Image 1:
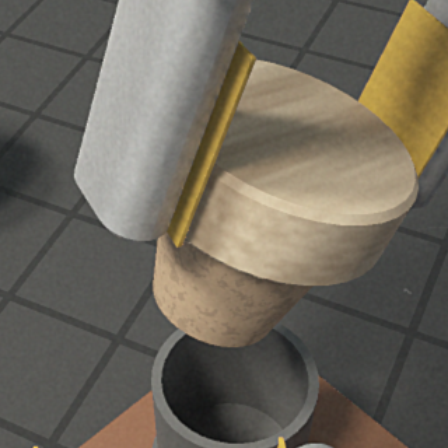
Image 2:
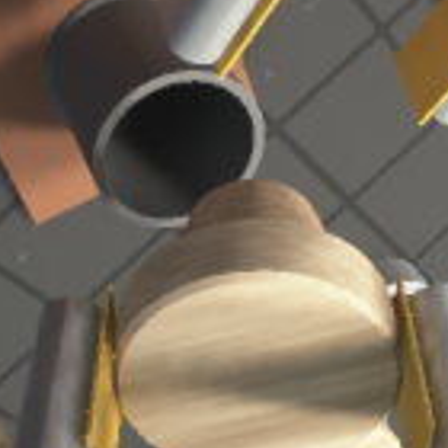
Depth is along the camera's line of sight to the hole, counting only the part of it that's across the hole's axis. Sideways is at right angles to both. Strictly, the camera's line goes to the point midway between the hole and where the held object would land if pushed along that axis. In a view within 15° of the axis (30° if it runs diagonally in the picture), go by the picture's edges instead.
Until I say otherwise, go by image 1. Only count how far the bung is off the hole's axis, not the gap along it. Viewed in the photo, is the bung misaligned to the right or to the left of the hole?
Left
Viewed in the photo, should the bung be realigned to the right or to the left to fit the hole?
Right
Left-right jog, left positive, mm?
-4.2 mm
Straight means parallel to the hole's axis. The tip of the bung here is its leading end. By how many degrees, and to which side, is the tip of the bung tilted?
18° to the left
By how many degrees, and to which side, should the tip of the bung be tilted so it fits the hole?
18° to the right
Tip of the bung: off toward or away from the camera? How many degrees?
Toward, 10°
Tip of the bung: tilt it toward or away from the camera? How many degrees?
Away, 10°
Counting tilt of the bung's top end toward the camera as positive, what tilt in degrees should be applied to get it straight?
10°
